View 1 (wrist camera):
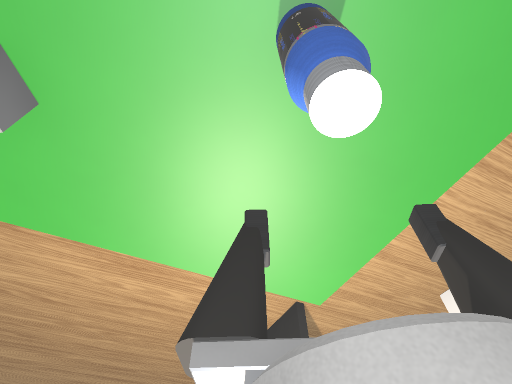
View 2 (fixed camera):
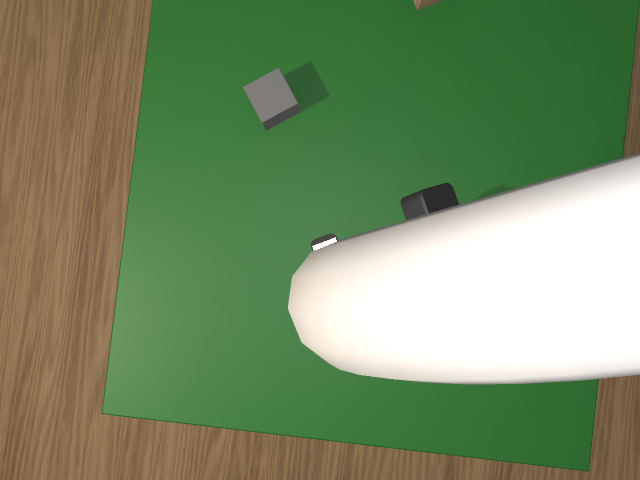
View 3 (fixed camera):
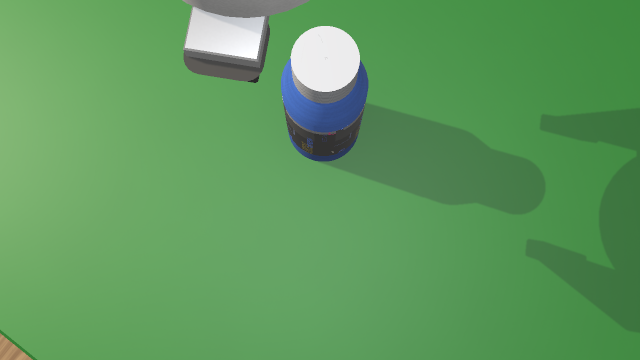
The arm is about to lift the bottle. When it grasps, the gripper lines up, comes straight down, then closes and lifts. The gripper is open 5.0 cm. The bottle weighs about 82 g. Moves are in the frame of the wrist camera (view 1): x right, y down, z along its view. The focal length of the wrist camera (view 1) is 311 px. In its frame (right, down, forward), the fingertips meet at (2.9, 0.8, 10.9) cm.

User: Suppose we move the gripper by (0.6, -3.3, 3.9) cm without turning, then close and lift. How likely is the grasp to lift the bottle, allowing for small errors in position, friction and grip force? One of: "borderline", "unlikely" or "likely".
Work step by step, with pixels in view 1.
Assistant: Open fingertips: (276, 140) and (382, 137)
Their height above the table: 9.4 cm
Way in: clear.
Between the pads: nothing. They close 0.6 cm to the side of it.
Answer: unlikely
